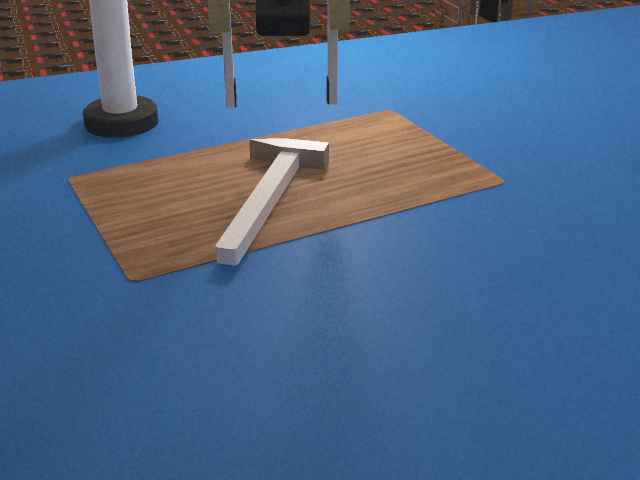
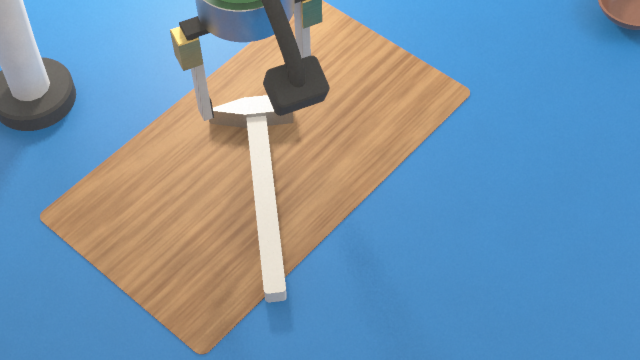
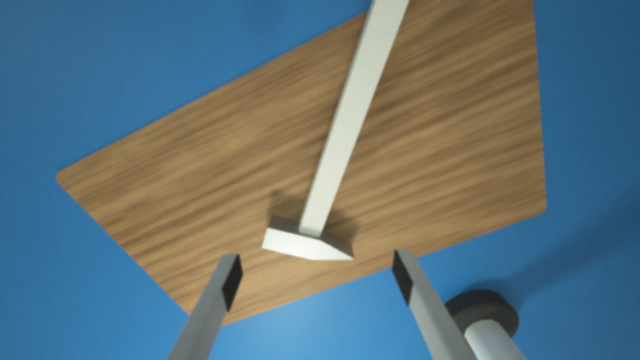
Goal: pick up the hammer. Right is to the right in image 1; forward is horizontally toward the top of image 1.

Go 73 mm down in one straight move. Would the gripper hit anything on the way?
No
